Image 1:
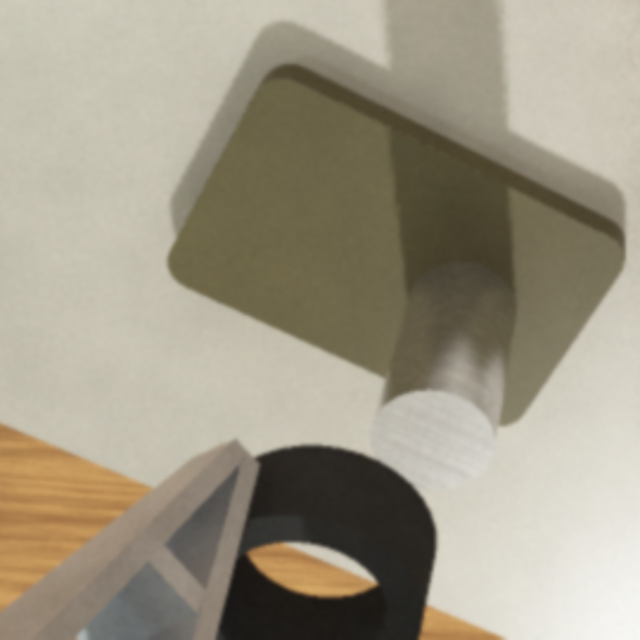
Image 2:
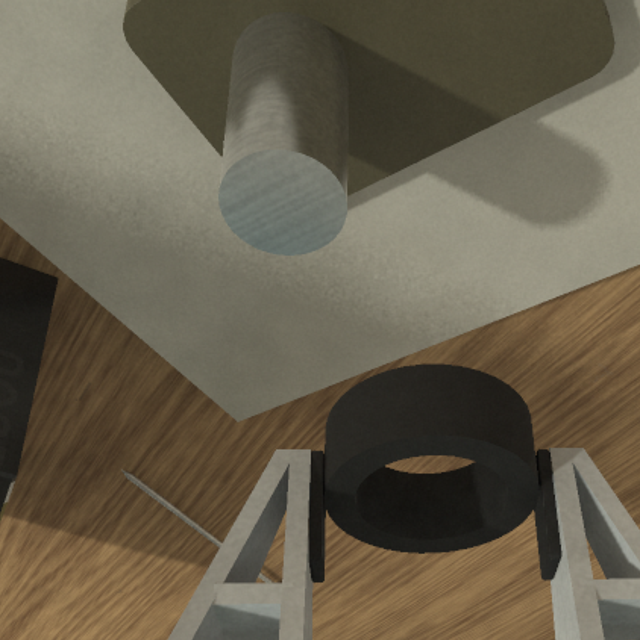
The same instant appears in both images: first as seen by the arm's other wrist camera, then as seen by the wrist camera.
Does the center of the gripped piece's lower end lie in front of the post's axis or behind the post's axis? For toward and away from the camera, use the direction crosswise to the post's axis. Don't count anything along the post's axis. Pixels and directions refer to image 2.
behind

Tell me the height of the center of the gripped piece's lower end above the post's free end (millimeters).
35.0 mm

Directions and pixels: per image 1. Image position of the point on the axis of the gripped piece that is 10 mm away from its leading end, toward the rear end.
x=300, y=609

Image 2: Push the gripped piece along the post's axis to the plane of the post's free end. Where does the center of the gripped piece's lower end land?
x=419, y=232

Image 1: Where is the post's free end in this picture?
x=432, y=440

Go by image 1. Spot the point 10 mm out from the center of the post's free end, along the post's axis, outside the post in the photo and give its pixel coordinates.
x=420, y=494

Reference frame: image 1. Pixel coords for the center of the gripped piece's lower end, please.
x=322, y=534

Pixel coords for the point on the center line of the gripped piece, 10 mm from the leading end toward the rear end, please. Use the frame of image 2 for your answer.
x=431, y=499

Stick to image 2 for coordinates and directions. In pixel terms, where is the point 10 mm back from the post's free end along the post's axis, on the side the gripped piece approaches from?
x=280, y=258

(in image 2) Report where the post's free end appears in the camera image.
x=283, y=205

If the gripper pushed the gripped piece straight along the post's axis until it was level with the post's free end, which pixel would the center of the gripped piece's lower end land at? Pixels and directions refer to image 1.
x=384, y=331

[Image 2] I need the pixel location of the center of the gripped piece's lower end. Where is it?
x=428, y=431
